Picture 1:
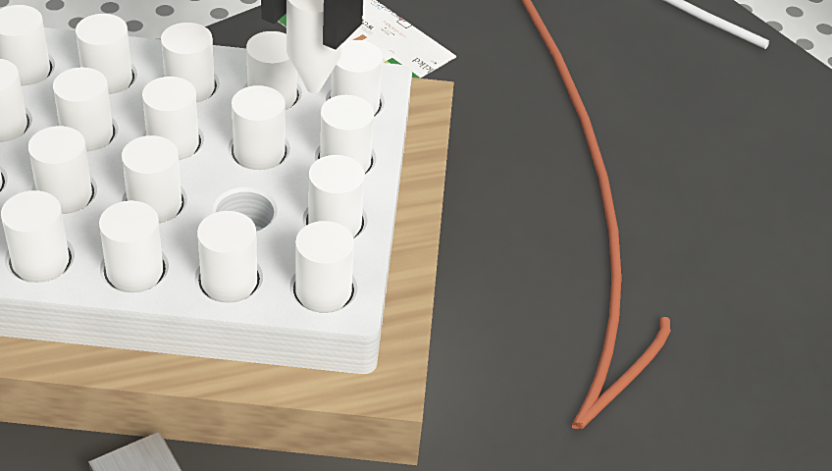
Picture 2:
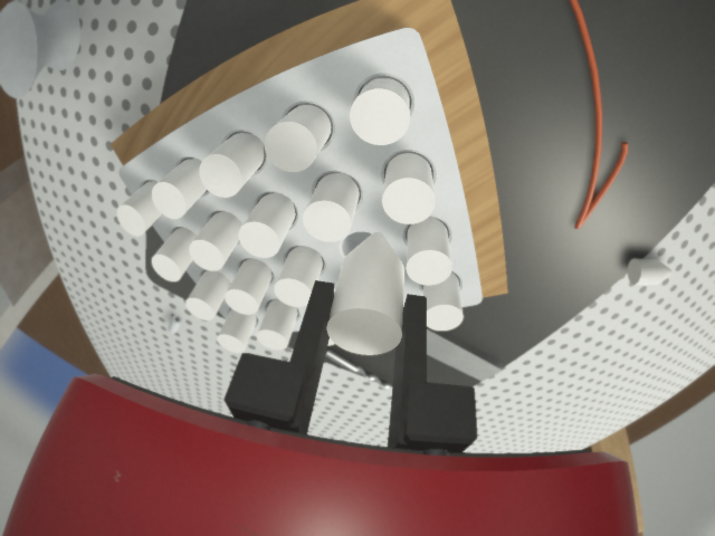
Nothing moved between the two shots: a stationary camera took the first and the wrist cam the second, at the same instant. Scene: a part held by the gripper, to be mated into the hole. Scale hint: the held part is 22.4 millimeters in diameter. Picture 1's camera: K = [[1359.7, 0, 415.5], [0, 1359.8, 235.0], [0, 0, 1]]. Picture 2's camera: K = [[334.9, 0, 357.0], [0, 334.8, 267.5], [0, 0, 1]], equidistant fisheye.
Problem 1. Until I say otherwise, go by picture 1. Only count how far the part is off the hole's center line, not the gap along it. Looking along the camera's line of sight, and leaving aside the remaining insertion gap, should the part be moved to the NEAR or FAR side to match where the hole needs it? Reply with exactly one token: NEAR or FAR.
NEAR

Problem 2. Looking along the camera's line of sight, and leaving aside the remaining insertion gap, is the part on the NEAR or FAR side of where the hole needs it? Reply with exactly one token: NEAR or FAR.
FAR

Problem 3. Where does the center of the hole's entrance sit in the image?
x=244, y=209

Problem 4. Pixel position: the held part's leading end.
x=313, y=88

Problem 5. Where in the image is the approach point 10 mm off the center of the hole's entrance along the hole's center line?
x=244, y=192

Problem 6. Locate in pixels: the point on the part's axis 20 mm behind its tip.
x=314, y=50

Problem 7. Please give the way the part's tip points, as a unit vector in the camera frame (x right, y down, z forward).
[-0.07, 0.68, 0.73]

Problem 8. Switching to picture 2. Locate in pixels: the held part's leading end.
x=377, y=237

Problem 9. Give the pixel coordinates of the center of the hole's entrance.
x=362, y=250

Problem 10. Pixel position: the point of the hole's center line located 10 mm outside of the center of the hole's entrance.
x=360, y=261

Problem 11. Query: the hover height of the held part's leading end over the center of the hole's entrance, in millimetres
41.2

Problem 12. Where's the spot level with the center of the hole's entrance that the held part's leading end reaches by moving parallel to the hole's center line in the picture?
x=384, y=189

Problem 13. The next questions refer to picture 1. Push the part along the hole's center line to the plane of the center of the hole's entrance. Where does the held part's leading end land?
x=312, y=161

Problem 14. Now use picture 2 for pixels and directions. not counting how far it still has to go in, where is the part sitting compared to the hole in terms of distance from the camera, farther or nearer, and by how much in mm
nearer, 40.7 mm
